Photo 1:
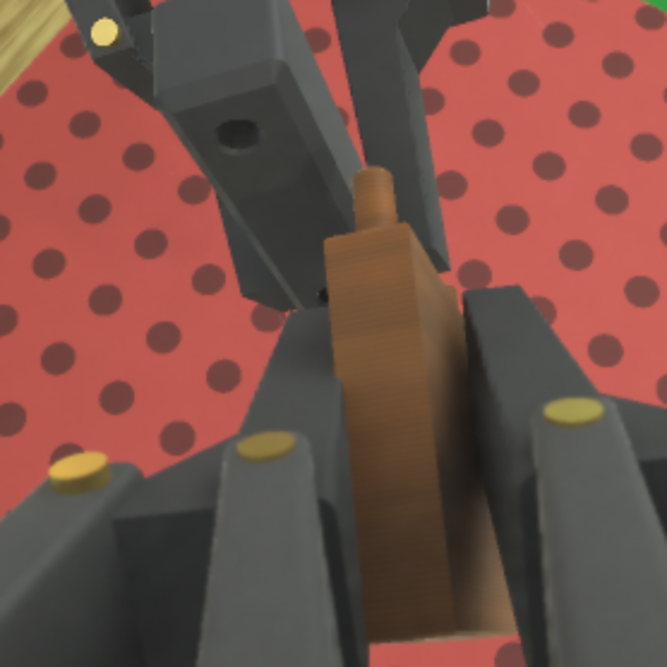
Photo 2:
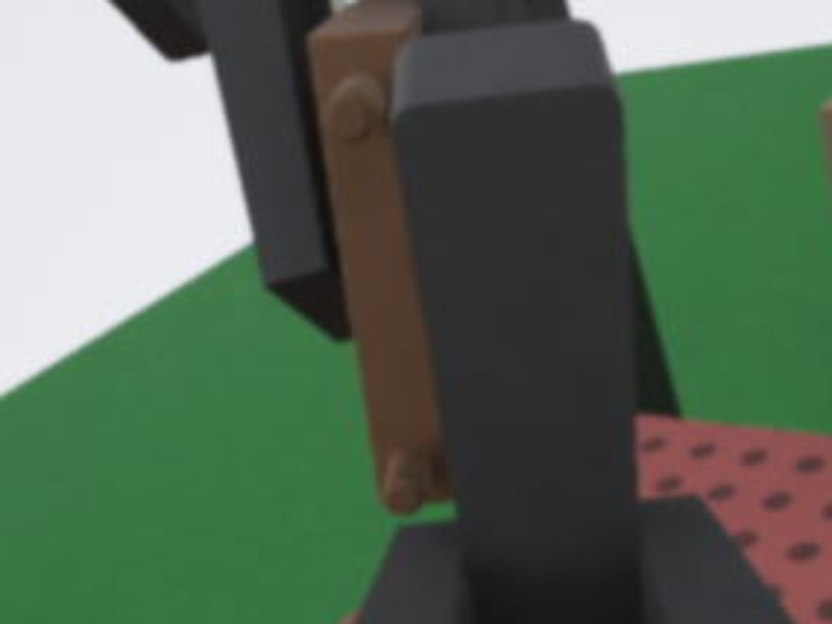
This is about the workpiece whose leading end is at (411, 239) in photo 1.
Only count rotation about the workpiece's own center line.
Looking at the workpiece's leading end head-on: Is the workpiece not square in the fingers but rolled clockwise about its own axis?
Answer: yes
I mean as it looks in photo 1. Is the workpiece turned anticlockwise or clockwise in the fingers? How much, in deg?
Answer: anticlockwise, 11°
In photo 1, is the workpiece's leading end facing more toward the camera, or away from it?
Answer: away
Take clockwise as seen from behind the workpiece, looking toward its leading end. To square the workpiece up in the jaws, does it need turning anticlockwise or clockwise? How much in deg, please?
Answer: clockwise, 11°
